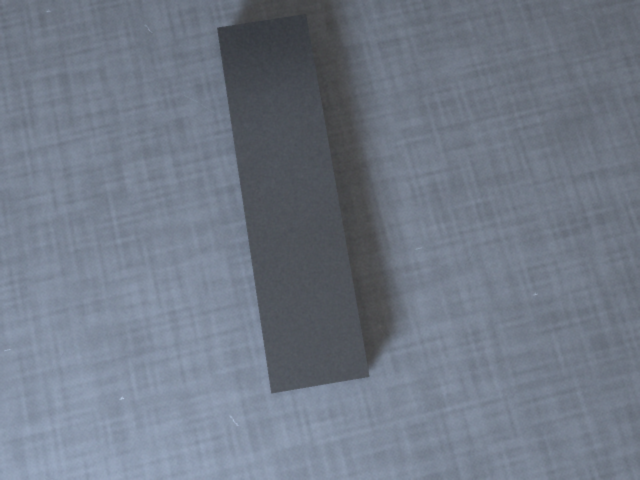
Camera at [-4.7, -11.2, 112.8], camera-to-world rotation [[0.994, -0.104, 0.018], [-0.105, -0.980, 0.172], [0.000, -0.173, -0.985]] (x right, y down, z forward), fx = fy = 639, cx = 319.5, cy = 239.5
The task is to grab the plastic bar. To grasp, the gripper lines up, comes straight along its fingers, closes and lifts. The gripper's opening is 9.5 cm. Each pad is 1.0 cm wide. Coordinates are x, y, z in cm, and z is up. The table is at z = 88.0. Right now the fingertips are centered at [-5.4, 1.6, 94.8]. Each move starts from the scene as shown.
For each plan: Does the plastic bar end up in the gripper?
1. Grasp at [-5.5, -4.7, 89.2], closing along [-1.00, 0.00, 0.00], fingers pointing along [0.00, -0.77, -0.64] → Yes
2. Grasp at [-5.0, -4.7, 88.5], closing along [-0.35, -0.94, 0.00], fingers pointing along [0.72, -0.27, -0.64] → No
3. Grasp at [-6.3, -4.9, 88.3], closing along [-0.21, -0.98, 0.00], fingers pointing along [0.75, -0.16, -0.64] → No
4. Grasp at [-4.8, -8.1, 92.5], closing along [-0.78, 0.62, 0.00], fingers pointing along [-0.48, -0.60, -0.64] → No
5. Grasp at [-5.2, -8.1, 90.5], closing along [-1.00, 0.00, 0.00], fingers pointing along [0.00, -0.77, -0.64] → No
